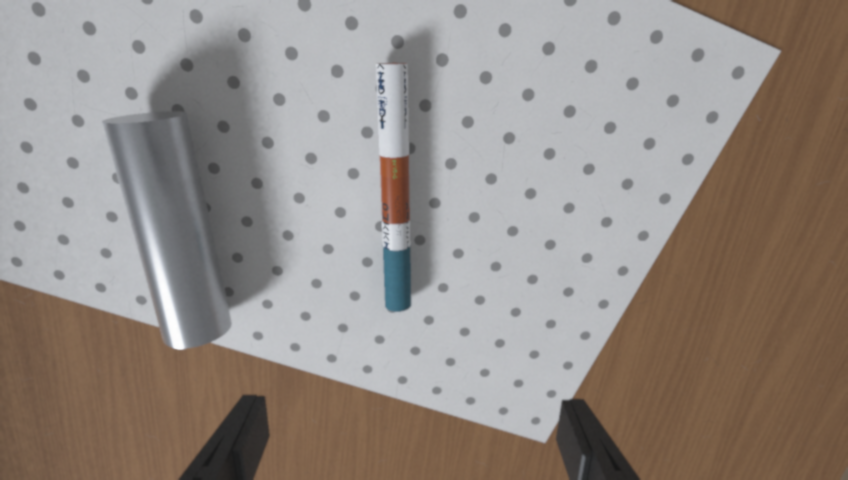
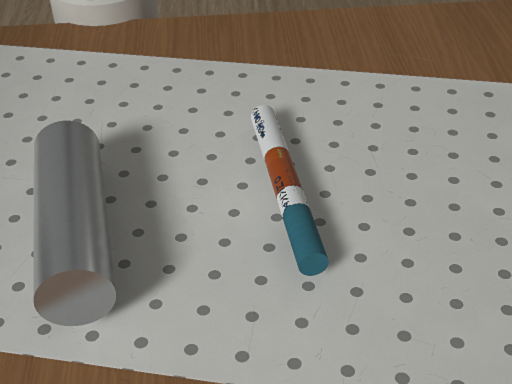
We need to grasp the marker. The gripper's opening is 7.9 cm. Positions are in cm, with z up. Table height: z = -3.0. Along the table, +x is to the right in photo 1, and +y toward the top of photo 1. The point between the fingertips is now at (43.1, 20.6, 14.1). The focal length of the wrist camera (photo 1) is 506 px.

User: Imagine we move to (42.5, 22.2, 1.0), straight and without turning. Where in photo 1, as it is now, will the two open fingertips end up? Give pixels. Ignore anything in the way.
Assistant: (325, 207) and (483, 209)

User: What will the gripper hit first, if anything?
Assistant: Nothing

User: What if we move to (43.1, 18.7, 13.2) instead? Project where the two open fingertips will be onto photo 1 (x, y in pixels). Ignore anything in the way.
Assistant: (284, 443) and (544, 446)

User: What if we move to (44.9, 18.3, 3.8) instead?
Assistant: (372, 304) and (537, 306)

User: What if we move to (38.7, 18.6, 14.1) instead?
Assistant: (121, 470) and (398, 473)

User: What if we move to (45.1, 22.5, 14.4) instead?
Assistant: (334, 365) and (645, 369)
